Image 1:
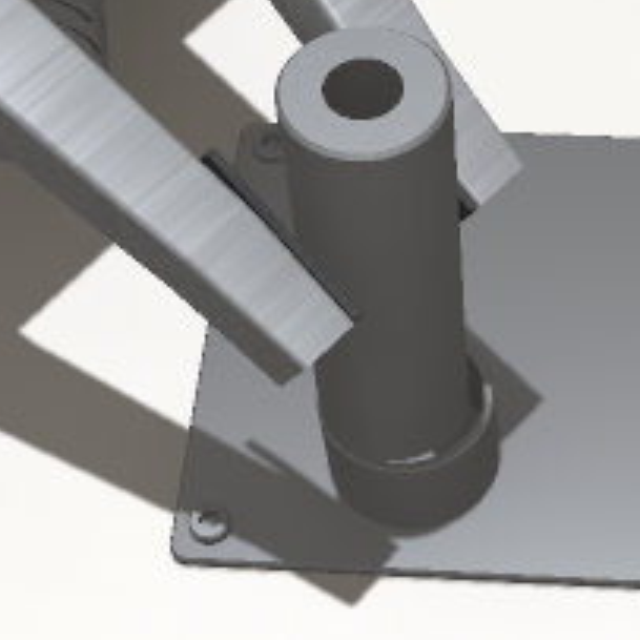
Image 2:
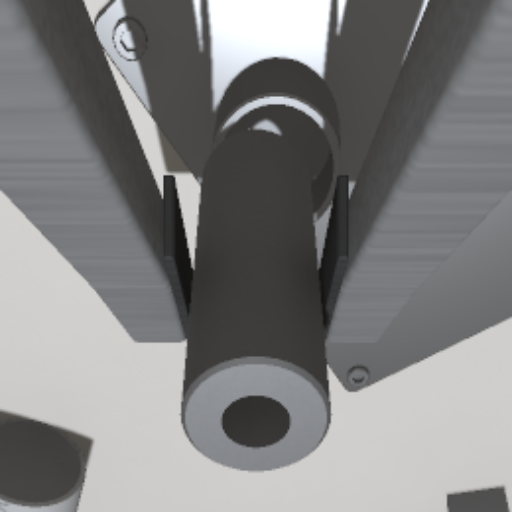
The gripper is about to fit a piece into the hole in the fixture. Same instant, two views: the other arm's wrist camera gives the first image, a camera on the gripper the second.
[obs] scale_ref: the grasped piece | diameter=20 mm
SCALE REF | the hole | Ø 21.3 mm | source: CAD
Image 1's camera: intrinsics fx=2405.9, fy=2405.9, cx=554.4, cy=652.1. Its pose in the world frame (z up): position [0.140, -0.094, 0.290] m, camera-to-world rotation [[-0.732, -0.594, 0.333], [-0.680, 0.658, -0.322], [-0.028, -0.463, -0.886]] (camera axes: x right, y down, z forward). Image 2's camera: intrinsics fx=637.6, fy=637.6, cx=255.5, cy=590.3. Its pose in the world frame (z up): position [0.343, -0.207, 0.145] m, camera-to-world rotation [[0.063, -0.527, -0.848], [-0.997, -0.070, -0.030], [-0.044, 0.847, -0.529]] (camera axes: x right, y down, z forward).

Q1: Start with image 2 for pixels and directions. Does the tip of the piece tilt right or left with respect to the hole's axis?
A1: left

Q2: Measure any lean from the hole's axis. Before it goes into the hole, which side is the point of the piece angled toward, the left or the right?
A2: It's angled toward the left.

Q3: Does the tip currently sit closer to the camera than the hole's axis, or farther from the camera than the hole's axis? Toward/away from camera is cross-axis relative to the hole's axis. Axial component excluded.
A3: farther

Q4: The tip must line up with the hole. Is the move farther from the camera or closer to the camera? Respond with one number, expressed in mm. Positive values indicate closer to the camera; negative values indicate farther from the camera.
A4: 2
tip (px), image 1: (393, 398)
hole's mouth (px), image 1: (405, 395)
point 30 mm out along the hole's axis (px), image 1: (385, 261)
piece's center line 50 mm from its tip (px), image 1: (368, 145)
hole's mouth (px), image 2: (275, 172)
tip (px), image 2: (255, 191)
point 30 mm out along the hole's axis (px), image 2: (270, 266)
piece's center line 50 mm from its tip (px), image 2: (255, 375)
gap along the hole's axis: 4 mm
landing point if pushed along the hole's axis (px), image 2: (257, 179)
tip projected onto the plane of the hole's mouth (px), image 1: (396, 416)

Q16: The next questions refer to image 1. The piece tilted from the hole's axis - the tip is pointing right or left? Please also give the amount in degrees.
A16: left, 2 degrees
